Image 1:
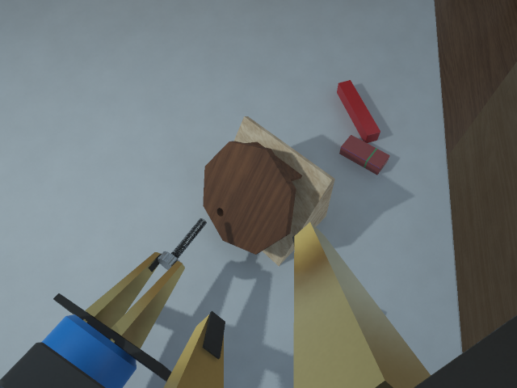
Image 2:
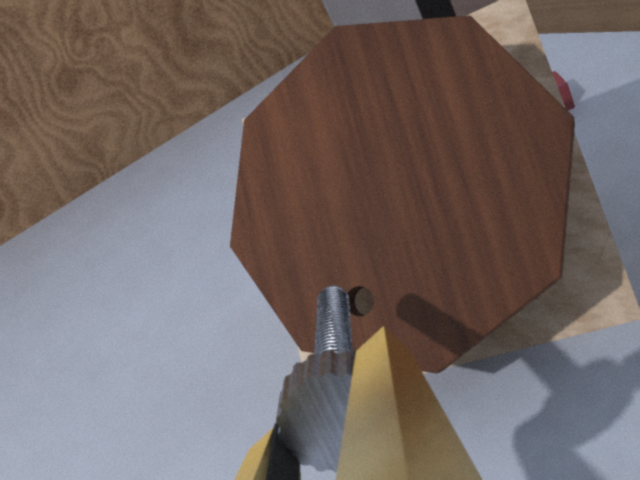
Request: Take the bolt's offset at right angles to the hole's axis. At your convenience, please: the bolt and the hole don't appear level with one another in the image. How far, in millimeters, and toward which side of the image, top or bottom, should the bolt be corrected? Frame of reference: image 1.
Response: Toward the top, 2.5 mm

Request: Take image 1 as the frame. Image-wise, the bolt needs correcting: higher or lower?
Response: Higher

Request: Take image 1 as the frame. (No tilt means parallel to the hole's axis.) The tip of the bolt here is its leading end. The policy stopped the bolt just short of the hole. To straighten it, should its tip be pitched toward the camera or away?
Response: Its tip should be pitched away from the camera.

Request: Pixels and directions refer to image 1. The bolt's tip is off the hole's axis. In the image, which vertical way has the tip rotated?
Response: Up

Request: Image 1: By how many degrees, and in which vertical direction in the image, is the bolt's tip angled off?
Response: 28.8° up

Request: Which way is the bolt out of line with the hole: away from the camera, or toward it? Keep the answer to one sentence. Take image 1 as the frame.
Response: It is out of line toward the camera.

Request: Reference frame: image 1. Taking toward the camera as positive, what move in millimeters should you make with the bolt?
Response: -1.4 mm

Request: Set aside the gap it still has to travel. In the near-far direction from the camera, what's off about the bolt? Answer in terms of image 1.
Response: It's too near the camera.
